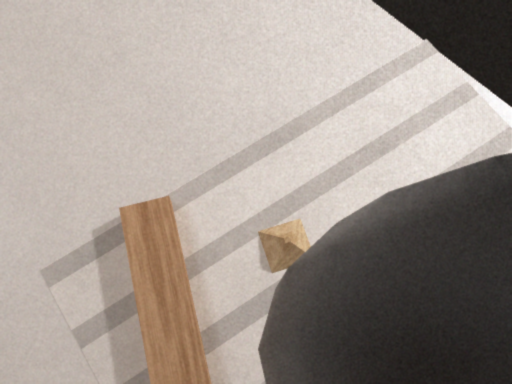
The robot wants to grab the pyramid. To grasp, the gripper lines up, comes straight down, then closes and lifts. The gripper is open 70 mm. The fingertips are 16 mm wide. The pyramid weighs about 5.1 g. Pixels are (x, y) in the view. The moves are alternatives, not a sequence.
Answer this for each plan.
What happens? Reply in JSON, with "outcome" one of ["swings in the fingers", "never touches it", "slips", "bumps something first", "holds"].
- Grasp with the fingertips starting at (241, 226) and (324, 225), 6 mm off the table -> {"outcome": "slips"}
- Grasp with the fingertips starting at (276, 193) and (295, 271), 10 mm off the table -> {"outcome": "slips"}
